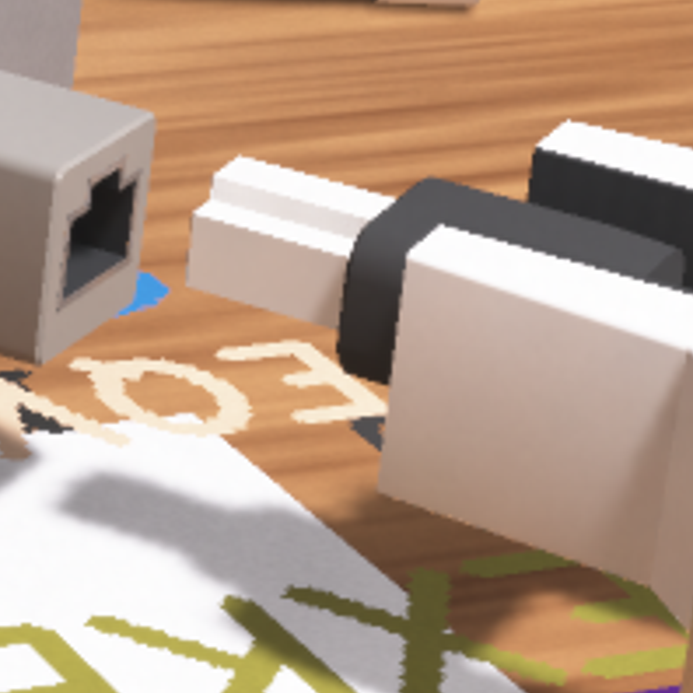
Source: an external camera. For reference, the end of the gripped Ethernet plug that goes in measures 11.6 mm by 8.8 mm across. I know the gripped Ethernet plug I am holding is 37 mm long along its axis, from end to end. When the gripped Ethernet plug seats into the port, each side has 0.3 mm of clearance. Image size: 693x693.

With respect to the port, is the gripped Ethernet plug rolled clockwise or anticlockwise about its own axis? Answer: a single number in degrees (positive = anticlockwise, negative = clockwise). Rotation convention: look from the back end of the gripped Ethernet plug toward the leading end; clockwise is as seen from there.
+2
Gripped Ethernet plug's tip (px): (217, 225)
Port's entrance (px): (99, 239)
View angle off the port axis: 68 deg
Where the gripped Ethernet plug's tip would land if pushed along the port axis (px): (114, 196)
